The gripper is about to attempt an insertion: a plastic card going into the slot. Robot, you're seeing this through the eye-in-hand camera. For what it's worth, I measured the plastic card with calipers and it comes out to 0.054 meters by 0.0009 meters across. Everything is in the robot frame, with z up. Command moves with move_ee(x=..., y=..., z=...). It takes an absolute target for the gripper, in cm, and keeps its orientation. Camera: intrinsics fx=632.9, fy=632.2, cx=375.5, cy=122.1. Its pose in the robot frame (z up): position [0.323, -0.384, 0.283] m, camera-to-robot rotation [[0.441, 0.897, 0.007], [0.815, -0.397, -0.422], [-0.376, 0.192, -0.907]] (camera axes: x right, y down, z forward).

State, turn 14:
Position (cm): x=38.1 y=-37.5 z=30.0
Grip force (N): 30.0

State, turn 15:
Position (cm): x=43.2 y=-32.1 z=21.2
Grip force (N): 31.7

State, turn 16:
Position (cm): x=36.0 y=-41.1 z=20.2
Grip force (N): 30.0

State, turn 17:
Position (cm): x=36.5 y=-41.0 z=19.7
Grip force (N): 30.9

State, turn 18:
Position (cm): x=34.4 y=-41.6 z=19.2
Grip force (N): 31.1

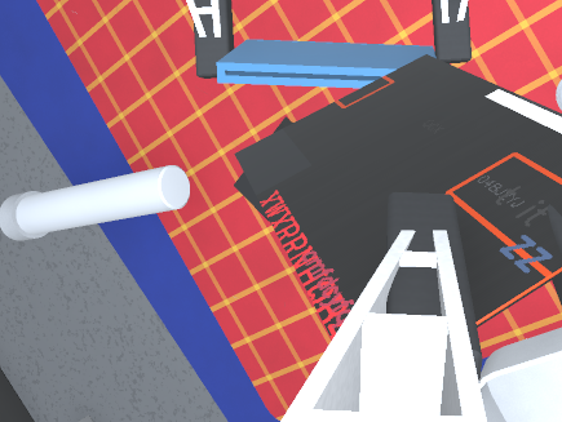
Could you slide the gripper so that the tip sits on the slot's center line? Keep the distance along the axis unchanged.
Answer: move_ee(x=33.9, y=-41.6, z=19.3)
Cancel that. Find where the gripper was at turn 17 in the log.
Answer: x=36.5 y=-41.0 z=19.7
